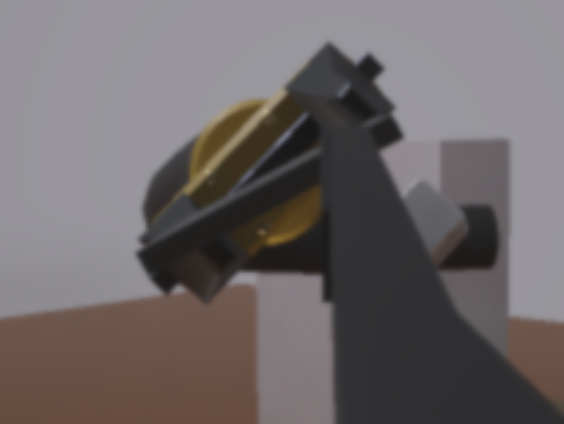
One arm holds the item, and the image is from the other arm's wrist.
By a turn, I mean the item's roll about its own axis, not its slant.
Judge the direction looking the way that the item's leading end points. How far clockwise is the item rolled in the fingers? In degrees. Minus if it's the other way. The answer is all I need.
-18
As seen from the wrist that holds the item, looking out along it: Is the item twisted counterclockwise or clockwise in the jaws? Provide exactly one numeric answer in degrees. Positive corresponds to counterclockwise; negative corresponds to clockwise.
18
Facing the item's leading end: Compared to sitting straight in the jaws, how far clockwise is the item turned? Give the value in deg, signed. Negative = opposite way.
18
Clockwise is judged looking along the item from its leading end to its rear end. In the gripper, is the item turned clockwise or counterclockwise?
Clockwise
